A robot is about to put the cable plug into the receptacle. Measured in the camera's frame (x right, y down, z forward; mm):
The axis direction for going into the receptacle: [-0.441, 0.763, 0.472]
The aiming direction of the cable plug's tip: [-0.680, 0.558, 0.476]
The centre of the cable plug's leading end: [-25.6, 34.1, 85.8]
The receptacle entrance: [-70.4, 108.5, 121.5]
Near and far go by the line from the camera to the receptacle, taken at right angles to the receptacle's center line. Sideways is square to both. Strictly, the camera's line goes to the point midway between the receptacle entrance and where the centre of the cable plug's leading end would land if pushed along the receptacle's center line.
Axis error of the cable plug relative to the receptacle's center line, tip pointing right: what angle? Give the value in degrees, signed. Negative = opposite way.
-18
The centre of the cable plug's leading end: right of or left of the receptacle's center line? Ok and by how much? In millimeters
2.7 mm right
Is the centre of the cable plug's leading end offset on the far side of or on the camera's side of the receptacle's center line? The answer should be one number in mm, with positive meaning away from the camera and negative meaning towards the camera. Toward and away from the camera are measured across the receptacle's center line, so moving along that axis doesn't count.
9.3
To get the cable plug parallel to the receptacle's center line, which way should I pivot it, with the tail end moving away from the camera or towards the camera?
away
